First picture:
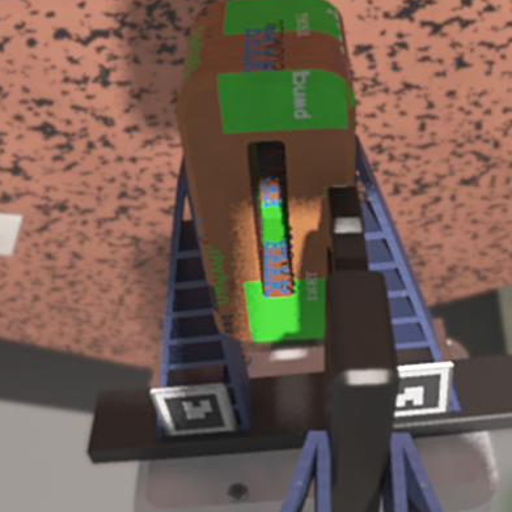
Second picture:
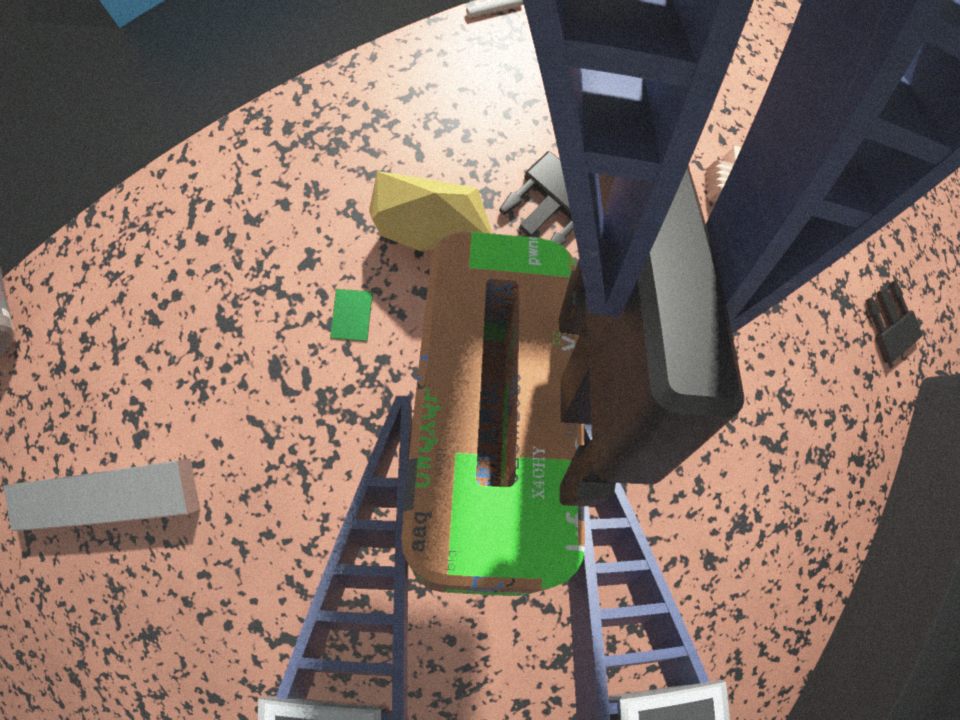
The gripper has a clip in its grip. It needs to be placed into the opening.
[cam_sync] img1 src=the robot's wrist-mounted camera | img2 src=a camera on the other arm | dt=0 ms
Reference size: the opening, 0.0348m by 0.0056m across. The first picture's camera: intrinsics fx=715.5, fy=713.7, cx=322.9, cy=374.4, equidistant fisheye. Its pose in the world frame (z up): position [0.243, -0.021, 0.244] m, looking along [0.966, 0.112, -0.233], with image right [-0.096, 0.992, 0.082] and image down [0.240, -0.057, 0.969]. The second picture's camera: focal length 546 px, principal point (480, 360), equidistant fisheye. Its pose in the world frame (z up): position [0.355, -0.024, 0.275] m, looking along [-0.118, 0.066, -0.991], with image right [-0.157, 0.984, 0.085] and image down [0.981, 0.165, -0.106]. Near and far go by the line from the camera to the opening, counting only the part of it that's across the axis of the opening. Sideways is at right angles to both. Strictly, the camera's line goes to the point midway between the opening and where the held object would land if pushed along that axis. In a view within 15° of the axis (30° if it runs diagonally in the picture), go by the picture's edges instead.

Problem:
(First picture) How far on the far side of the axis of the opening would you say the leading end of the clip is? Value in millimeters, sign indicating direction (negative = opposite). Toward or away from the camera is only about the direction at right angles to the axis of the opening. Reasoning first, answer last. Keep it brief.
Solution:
The first picture: leading end at (340, 260), opening at (272, 227)
The second picture: leading end at (575, 403), opening at (499, 374)
Let g be the gap along the axis, d the offset away from the first picture's camera, and s the offset to the right in the first picture
s ≈ 10.7 mm
In the first picture it looks 5.4 mm out along the axis: 0.69 g + 0.72 d - 0.05 s = 5.4
In the second picture it looks -1.5 mm out along the axis: 0.44 g - 0.88 d + 0.18 s = -1.5
Solving: g = 3.0 mm, d = 5.4 mm
Answer: +5.4
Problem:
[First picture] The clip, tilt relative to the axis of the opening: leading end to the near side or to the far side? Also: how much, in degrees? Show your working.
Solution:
If it were straight, the clip would be seen about 47° from end-on
It's seen about 44° from end-on
Its tail end leans 47 - 44 = 3° to the near side, so its leading end points to the far side
Answer: Far side, 3°
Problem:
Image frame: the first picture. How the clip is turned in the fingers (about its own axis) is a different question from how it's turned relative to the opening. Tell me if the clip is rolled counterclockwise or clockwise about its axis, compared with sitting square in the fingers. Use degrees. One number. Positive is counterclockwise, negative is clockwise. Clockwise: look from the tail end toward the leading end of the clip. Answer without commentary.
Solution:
+3
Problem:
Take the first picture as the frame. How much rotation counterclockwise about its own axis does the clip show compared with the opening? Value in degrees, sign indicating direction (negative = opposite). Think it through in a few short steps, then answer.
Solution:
Across its leading end, its midline runs from (326, 260) to (354, 259)
Matched to the opening, that would run from (326, 260) to (355, 259)
So it's rolled about 1° clockwise
Answer: -1
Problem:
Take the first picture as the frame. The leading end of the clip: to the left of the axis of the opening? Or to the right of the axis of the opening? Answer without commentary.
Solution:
Right
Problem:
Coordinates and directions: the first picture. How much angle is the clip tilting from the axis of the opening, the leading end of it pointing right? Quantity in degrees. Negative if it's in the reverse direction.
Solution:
0
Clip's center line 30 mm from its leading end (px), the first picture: (355, 412)
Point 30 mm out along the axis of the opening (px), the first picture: (273, 383)
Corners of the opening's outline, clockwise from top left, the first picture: (245, 142), (284, 140), (294, 296), (262, 298)
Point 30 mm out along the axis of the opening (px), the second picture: (530, 248)
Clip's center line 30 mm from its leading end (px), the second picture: (643, 271)
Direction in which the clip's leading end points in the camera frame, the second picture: [-0.08, 0.50, 0.86]
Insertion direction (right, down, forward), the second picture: [-0.08, 0.45, 0.89]
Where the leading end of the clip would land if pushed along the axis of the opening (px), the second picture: (570, 411)
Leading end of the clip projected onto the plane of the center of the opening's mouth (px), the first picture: (339, 247)
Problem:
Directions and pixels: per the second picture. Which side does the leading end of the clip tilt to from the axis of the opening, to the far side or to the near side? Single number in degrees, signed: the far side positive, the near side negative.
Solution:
-3
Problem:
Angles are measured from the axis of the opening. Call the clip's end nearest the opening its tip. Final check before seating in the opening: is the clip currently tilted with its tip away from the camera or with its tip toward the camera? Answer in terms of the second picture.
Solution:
It is tilted with its tip 3° toward the camera.
